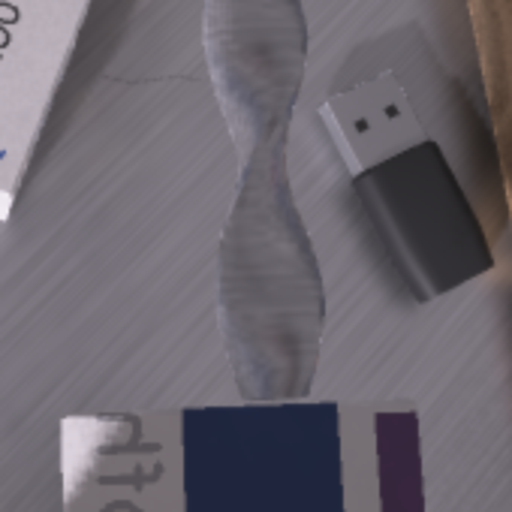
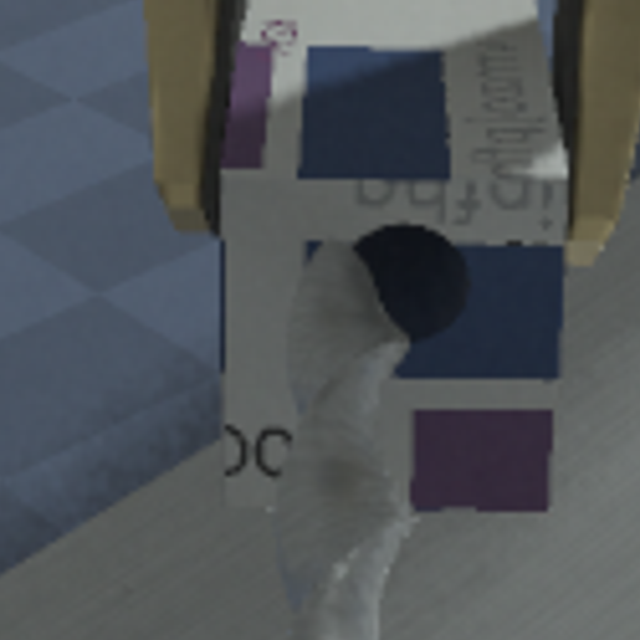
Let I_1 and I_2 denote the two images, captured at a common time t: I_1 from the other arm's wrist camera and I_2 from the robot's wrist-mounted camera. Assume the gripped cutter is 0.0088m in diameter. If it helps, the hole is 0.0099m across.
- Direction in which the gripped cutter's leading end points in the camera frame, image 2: [0.02, -0.34, 0.94]
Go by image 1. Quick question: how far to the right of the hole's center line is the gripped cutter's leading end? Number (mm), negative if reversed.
4.1
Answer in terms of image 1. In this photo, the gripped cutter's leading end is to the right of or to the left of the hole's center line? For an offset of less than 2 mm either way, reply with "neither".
Right
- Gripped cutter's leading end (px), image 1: (274, 398)
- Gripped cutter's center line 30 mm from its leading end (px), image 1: (255, 32)
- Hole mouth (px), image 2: (403, 283)
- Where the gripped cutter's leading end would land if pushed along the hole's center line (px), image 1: (275, 406)
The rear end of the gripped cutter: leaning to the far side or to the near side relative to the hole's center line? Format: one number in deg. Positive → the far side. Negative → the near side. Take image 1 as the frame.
0
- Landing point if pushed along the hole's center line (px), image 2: (348, 285)
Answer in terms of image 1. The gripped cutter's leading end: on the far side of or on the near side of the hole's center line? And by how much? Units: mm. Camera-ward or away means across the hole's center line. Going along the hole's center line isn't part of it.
Far side, 0.5 mm
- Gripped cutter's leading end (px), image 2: (348, 289)
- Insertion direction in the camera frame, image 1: [0.04, 0.96, -0.27]
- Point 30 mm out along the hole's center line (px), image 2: (409, 505)
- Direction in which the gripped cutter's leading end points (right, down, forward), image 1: [0.04, 0.96, -0.27]
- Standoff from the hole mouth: 0.6 mm
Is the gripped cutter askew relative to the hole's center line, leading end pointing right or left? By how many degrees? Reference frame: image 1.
0 degrees
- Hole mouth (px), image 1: (223, 408)
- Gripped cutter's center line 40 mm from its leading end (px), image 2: (344, 607)
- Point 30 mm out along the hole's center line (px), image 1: (208, 40)
